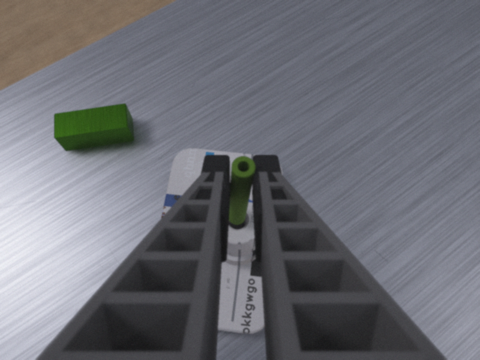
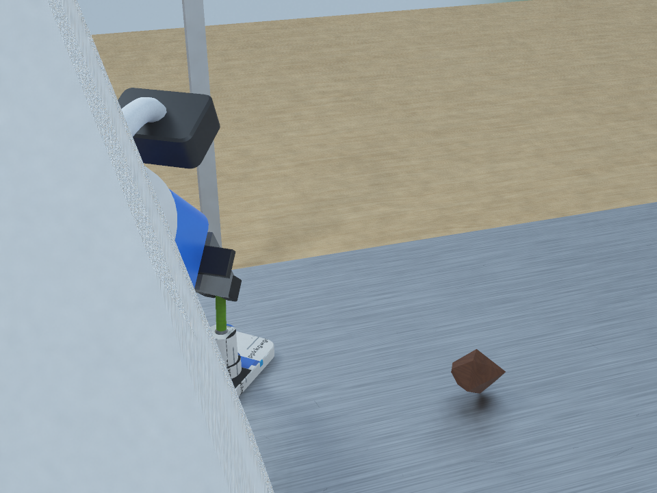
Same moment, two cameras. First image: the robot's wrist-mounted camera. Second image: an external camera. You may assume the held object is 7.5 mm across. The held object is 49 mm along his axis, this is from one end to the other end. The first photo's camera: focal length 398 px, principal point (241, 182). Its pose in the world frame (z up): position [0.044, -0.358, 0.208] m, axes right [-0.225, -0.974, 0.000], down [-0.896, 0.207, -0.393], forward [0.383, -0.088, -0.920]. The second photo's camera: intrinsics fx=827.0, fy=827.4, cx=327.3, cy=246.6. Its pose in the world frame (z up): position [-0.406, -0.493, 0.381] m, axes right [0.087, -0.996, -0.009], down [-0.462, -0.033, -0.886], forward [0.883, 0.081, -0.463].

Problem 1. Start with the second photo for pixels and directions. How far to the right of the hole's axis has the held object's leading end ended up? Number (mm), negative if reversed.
0.2

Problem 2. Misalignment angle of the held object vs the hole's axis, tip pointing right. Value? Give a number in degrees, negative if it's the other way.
-3

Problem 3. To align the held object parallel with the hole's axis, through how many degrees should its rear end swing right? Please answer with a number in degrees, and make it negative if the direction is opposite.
-3

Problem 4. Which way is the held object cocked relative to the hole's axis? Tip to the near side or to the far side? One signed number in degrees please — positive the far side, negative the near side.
1

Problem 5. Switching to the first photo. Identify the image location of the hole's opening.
(237, 219)

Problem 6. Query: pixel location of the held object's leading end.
(236, 216)

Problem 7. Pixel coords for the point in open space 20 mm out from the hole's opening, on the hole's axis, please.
(237, 203)

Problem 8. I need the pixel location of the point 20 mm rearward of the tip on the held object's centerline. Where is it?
(239, 199)

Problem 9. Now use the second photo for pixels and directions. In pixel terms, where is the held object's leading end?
(221, 328)

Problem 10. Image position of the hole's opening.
(221, 331)

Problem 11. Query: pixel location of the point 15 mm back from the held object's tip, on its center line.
(220, 311)

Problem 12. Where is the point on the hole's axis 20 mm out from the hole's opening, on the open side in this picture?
(219, 307)

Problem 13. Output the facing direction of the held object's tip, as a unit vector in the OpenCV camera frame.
[-0.04, 0.88, 0.48]

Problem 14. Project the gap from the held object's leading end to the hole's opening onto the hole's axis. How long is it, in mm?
1.7 mm

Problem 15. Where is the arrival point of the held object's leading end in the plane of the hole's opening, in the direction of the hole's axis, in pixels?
(221, 330)

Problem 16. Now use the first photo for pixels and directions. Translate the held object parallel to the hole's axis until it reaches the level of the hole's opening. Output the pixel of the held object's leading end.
(236, 217)
